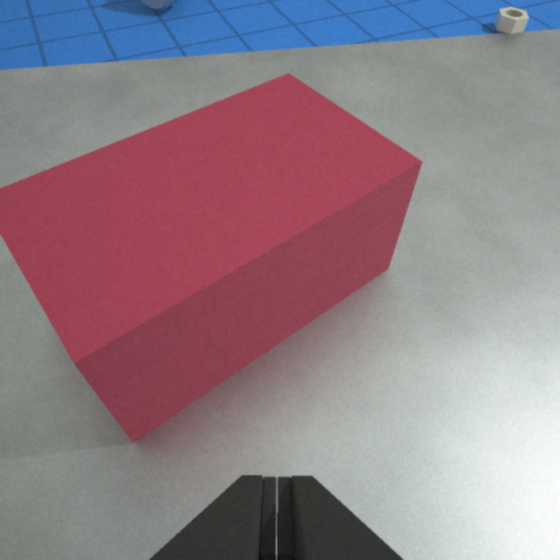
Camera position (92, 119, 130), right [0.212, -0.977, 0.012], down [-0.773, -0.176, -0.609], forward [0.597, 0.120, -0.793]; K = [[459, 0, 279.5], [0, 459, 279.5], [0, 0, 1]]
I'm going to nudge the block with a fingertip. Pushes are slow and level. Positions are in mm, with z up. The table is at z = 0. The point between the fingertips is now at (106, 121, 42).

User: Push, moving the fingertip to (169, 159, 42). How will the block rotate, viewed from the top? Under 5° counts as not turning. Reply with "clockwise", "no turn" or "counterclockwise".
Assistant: clockwise

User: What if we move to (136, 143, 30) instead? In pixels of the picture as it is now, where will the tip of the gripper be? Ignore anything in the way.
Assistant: (213, 372)

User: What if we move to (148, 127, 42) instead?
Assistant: (290, 320)

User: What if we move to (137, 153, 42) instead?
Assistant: (165, 336)

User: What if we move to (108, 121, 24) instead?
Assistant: (277, 530)

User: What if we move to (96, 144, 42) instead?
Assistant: (128, 558)

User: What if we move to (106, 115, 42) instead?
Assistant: (311, 533)
